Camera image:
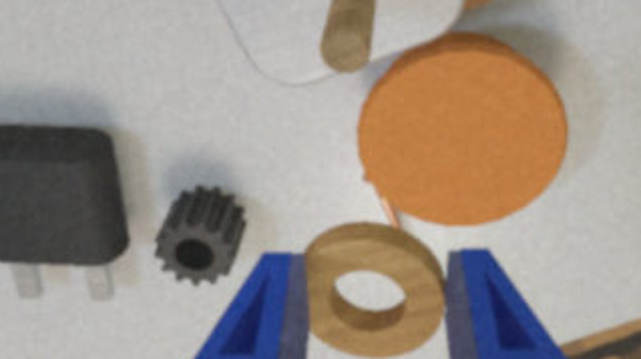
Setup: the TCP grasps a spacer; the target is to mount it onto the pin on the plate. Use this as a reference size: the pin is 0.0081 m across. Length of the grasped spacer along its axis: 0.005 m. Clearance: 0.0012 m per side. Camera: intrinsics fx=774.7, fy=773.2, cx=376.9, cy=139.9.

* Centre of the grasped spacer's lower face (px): x=371, y=280
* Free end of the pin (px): x=344, y=51
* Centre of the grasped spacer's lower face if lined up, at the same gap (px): x=328, y=137
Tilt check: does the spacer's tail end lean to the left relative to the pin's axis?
Yes
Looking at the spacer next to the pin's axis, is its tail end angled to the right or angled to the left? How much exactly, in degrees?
5 deg left
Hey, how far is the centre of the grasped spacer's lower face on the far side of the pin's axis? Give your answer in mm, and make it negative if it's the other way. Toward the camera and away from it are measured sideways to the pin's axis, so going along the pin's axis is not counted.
22.2
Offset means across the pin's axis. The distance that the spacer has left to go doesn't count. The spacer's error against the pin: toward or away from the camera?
Away
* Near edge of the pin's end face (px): x=346, y=31
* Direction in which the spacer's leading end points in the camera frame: [0.13, -0.49, 0.86]
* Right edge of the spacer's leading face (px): x=445, y=293
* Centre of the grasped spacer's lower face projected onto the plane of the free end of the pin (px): x=378, y=176
